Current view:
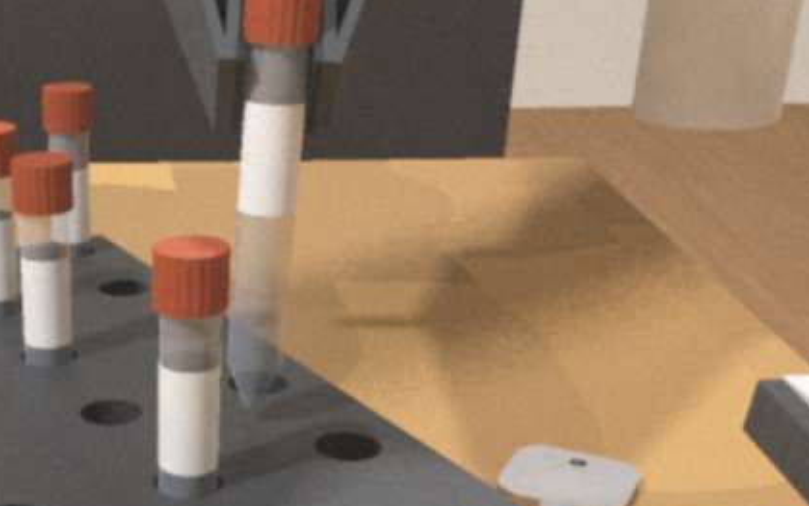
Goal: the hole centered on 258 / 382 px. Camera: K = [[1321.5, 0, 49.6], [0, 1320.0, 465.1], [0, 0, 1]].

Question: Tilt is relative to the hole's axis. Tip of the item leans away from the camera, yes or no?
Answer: No
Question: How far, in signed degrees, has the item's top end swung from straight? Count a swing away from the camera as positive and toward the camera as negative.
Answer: +3°
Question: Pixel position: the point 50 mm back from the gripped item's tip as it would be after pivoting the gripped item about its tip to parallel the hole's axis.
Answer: (260, 143)
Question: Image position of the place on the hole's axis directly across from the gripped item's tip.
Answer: (258, 368)
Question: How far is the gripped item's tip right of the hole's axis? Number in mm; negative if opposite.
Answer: -1
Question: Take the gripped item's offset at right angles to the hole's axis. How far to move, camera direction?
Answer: 19 mm away from the camera.
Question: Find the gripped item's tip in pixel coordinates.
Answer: (251, 406)
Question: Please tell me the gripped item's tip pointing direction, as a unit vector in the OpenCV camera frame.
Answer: [-0.01, 0.91, 0.42]
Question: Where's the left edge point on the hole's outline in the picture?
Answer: (227, 382)
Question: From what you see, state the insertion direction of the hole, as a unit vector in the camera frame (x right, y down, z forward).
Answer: [0.03, 0.89, 0.45]
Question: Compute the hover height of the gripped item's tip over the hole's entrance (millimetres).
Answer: 3 mm
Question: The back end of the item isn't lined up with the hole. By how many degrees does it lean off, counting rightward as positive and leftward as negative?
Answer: +2°
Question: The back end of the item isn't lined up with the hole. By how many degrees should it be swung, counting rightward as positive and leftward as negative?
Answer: -2°
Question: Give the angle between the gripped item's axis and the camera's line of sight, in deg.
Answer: 68°
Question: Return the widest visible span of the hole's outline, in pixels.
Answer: 61 px
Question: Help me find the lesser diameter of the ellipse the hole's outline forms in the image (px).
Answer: 24 px
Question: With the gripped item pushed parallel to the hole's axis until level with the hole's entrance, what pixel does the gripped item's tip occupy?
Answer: (250, 421)
